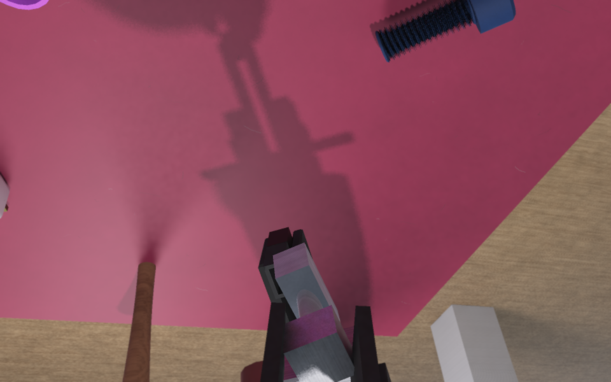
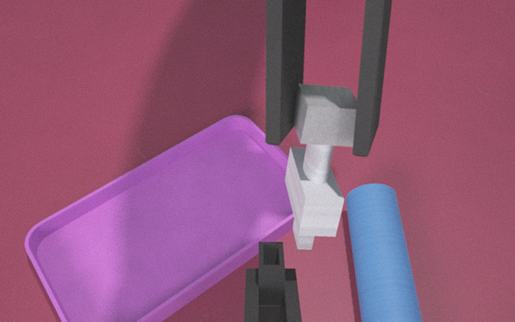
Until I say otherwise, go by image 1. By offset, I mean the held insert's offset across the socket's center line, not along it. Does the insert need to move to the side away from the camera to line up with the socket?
Yes

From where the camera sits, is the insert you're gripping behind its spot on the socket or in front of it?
In front

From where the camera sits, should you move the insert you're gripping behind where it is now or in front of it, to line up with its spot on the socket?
Behind

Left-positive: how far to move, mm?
6.2 mm

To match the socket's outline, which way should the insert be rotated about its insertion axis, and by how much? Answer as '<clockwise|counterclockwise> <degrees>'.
clockwise 5.2

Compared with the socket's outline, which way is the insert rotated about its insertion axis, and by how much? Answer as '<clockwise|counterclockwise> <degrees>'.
counterclockwise 5.2

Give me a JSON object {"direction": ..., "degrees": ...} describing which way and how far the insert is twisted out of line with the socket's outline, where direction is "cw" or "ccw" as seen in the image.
{"direction": "ccw", "degrees": 5.2}

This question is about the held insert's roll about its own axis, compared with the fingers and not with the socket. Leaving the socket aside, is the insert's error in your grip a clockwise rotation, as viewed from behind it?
No

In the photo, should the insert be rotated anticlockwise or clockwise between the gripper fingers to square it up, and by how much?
It should be rotated 24.0° clockwise between the fingers.

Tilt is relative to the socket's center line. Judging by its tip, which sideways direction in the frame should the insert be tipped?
Right

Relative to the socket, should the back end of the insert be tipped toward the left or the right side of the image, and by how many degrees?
Toward the left side, 7.9 degrees

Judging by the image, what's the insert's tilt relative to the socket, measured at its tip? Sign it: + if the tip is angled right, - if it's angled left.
-7.9°

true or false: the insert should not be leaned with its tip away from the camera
false

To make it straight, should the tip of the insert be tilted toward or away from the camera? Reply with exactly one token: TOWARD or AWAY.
AWAY

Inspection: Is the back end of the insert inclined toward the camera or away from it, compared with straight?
The back end is inclined 2.3° away from the camera.
